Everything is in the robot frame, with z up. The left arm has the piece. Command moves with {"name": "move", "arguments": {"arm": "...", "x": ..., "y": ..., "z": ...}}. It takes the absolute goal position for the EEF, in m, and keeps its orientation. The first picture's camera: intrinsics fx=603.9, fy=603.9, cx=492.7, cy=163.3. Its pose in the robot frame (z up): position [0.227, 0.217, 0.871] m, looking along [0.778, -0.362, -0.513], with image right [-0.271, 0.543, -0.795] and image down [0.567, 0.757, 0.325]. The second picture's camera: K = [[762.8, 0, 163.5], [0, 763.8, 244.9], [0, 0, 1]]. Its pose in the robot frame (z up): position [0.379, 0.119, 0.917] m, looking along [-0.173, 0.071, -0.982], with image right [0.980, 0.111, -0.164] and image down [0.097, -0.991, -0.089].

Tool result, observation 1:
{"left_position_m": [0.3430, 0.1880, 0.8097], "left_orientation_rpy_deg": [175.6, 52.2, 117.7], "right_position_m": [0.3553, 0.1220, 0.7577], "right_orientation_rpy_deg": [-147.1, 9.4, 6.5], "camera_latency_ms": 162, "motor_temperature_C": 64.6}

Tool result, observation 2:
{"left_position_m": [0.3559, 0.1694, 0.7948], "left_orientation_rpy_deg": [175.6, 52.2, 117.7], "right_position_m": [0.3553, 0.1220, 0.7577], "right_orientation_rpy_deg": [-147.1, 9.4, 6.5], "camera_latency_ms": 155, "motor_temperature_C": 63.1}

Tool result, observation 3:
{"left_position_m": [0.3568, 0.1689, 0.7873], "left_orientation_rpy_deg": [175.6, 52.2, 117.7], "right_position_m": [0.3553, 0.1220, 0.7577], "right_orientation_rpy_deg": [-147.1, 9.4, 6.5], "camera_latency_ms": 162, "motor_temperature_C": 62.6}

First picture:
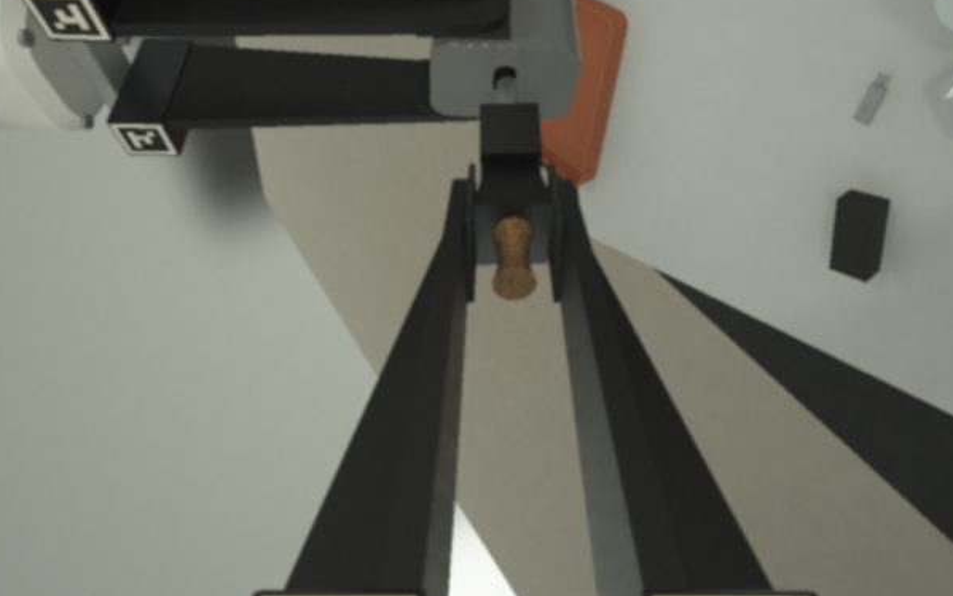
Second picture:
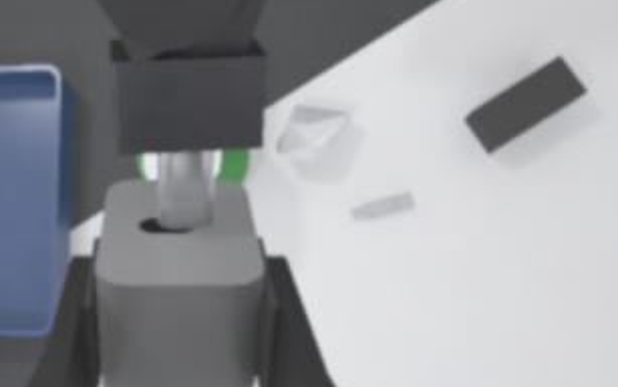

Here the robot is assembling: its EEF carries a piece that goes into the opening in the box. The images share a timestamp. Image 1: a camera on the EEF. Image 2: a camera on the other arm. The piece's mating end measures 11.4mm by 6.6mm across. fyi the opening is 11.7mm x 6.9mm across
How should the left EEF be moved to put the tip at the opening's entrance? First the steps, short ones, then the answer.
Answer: Now at [0.3568, 0.1689, 0.7873]
Move by [-0.0036, -0.0013, 0.0015]
x: 0.3568 - 0.0036 = 0.3532
y: 0.1689 - 0.0013 = 0.1676
z: 0.7873 + 0.0015 = 0.7888
Answer: {"name": "move", "arguments": {"arm": "left", "x": 0.3532, "y": 0.1676, "z": 0.7888}}
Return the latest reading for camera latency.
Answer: 162 ms
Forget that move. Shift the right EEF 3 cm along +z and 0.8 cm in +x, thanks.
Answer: {"name": "move", "arguments": {"arm": "right", "x": 0.3633, "y": 0.1220, "z": 0.7877}}
